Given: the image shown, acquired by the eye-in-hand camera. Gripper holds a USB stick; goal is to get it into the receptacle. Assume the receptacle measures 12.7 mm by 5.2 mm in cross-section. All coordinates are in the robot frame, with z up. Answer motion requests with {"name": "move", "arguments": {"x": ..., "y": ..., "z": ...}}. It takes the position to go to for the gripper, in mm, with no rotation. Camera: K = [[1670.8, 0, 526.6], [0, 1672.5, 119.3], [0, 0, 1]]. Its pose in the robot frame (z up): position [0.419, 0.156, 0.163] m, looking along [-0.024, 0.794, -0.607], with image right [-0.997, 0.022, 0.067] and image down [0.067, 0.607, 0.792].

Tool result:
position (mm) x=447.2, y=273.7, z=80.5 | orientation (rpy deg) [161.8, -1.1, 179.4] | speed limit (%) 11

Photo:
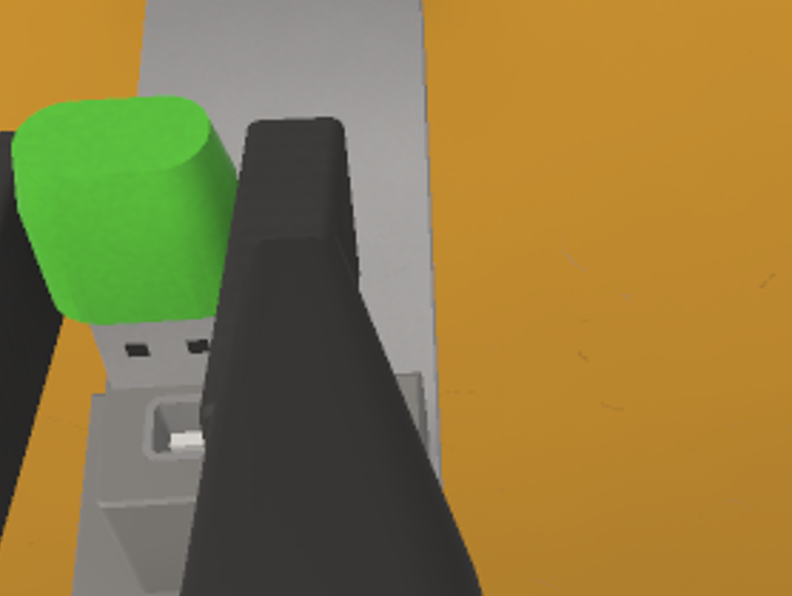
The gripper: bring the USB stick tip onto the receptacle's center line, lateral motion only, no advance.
{"name": "move", "arguments": {"x": 445.9, "y": 273.7, "z": 80.0}}
